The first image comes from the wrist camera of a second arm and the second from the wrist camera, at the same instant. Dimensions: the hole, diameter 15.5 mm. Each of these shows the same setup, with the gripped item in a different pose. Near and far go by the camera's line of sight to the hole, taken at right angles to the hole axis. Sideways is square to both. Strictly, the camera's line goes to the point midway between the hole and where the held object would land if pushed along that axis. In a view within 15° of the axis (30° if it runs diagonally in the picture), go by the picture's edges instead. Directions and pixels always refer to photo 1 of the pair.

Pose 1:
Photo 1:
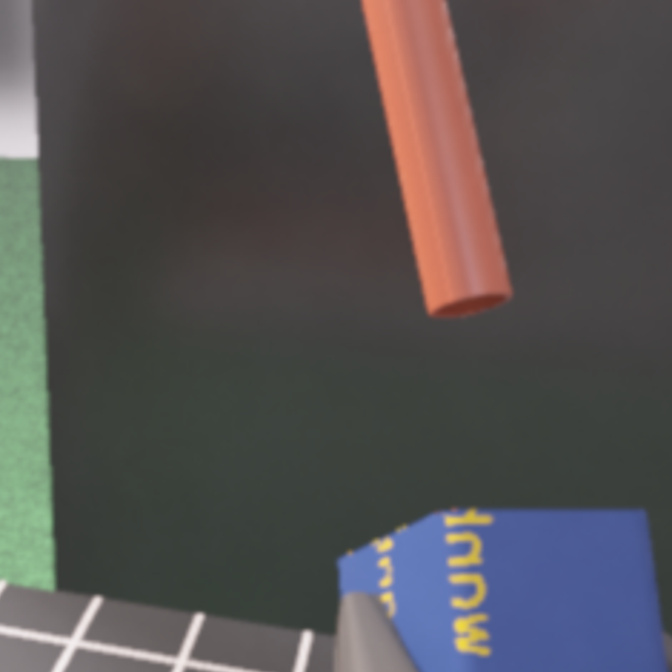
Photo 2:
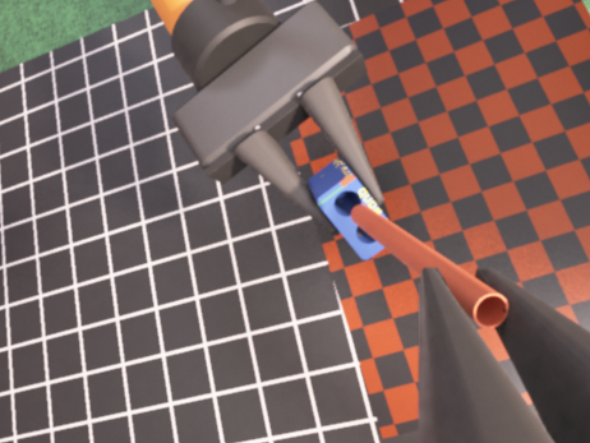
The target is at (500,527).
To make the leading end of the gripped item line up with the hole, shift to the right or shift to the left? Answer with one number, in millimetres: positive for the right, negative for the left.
1.0

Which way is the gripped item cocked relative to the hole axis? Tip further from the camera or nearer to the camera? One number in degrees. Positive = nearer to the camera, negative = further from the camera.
-6

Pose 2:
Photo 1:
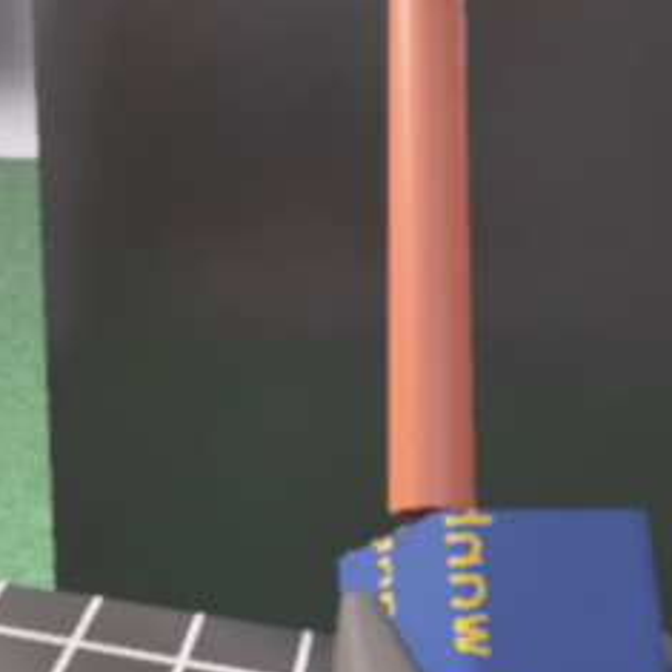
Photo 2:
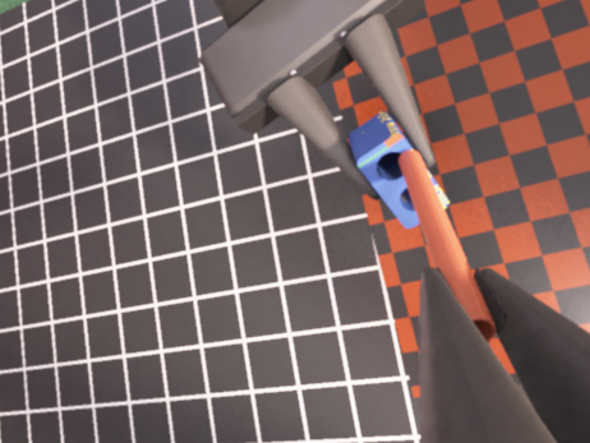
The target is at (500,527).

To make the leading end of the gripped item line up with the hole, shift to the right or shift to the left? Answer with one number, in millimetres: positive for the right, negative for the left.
8.3

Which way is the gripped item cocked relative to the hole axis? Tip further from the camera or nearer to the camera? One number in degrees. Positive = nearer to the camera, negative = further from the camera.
2
